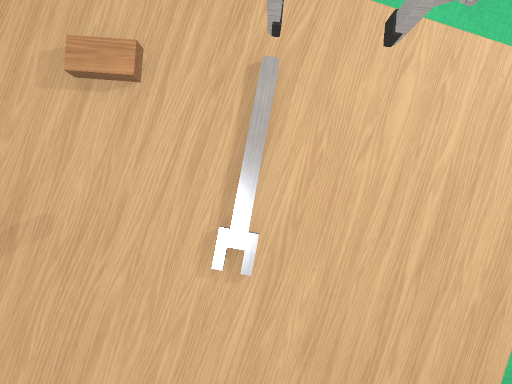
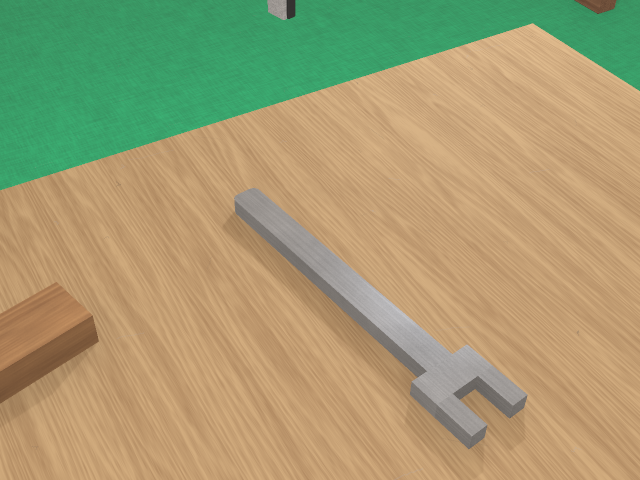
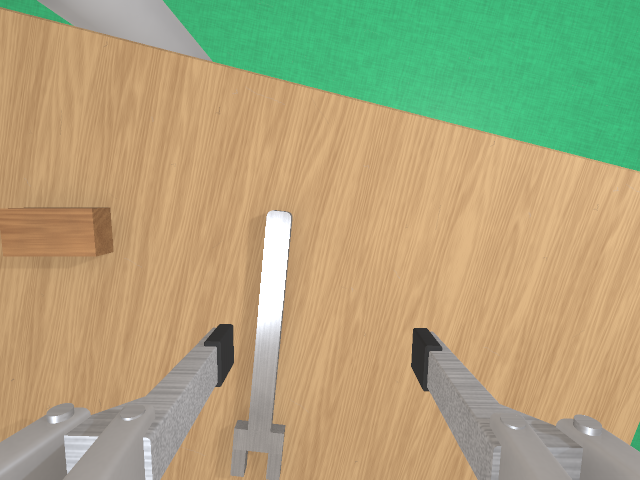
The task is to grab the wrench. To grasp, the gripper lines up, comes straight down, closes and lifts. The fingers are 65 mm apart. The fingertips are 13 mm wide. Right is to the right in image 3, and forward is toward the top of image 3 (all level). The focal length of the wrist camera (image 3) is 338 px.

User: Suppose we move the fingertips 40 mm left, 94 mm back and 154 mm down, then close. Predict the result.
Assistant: It's held firmly, and lifts cleanly.
